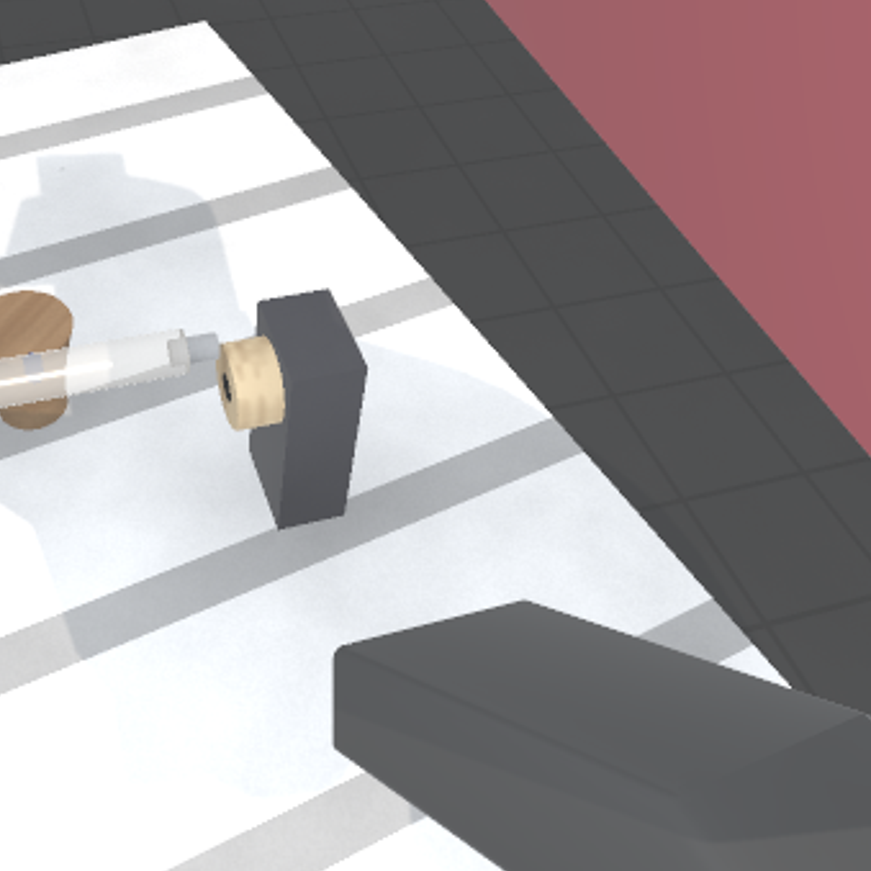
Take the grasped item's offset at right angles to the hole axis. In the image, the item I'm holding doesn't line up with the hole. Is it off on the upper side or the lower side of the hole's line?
upper
